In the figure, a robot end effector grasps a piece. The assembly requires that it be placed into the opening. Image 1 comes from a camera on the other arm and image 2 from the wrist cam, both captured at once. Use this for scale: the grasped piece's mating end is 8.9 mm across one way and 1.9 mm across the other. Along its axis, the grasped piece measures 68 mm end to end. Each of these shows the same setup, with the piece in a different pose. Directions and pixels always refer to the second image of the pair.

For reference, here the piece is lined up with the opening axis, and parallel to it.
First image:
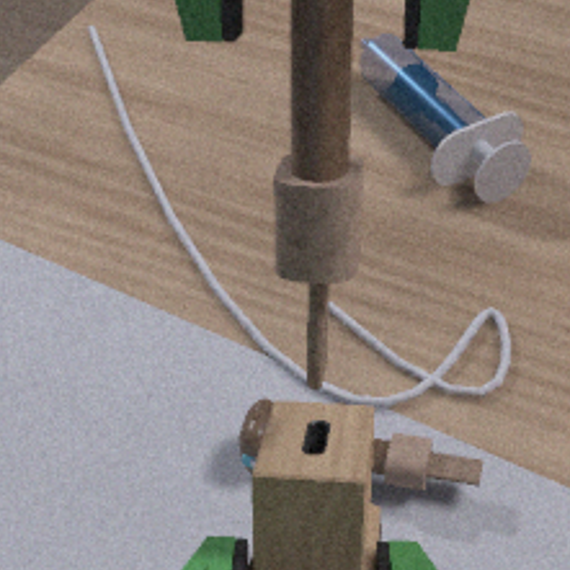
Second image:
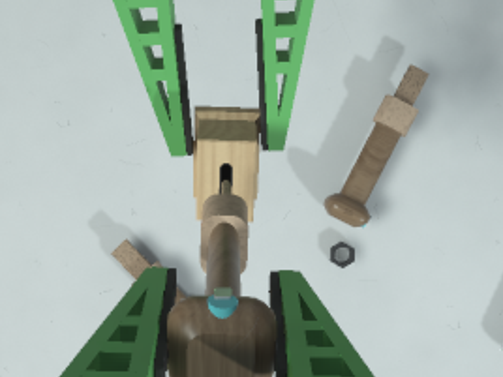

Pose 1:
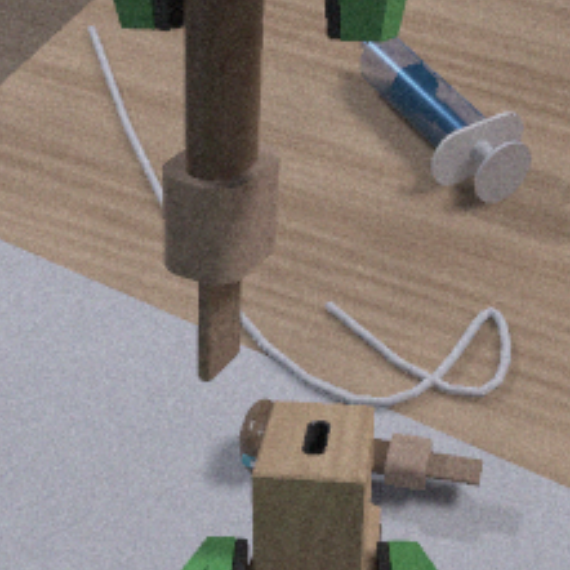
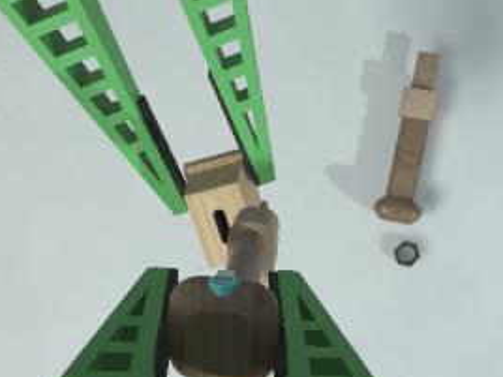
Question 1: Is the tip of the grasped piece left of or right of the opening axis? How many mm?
10 mm right
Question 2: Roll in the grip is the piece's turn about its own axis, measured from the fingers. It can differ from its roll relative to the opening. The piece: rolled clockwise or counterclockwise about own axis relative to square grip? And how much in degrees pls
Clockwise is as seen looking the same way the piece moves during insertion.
0.5° clockwise
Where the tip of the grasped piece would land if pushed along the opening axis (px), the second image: (263, 199)

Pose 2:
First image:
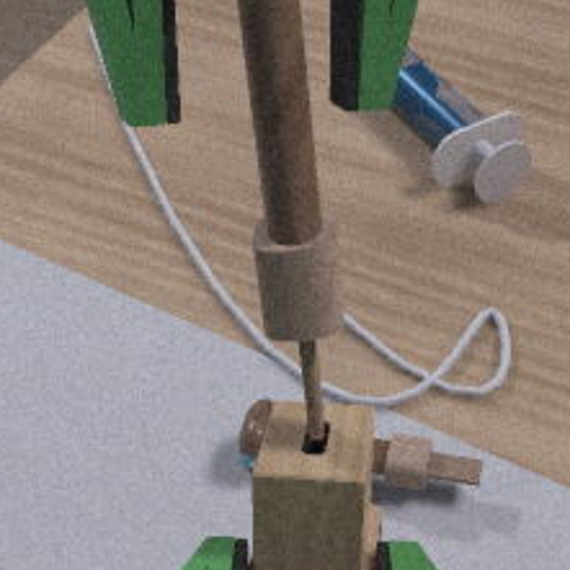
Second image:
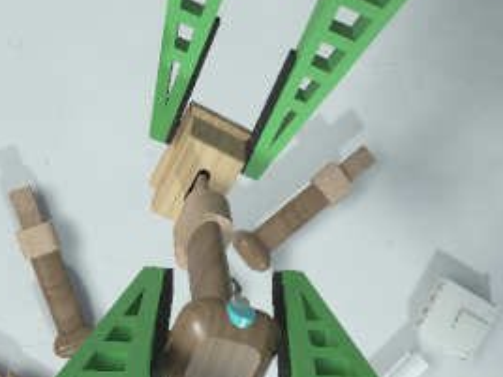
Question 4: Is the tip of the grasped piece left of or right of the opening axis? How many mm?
0 mm
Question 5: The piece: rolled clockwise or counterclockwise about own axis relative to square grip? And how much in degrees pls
21.0° clockwise
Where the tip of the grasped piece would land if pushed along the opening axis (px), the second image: (197, 187)

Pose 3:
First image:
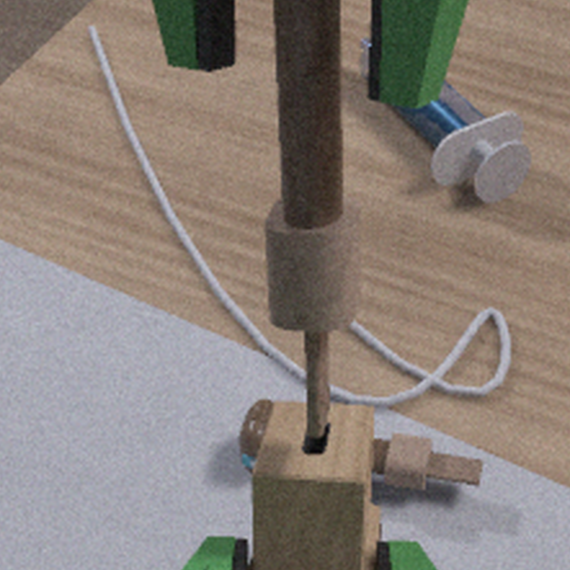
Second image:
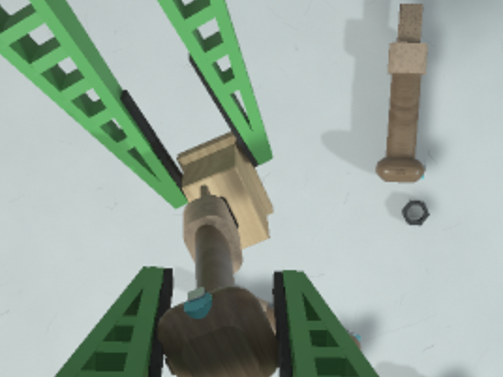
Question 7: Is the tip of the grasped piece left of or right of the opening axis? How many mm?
4 mm left
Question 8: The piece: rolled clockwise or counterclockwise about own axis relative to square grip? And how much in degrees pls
24.2° counterclockwise
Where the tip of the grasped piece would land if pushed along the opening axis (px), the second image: (210, 190)

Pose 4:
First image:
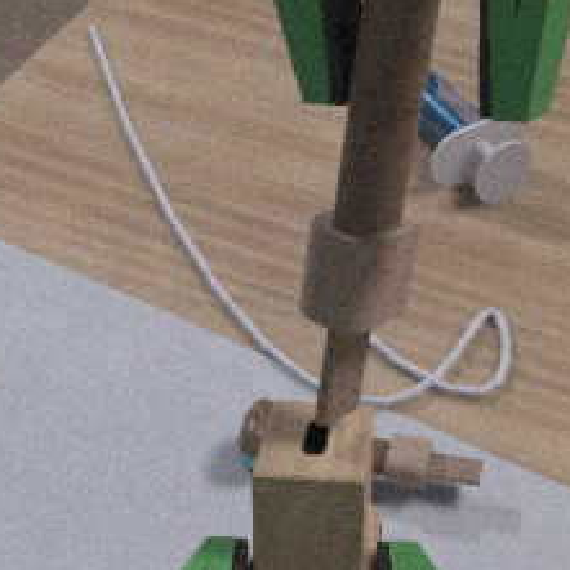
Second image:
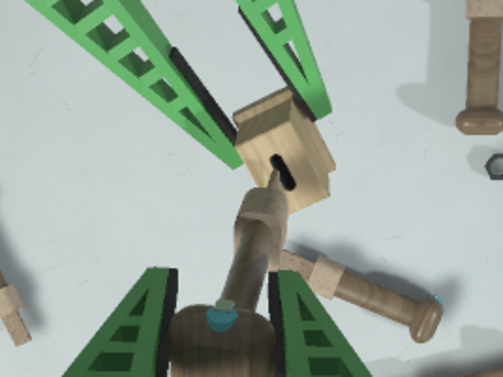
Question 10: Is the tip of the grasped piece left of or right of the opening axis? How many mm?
2 mm left
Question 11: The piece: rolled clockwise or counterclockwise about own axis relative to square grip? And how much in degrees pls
0.5° counterclockwise
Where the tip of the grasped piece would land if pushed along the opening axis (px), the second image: (275, 180)
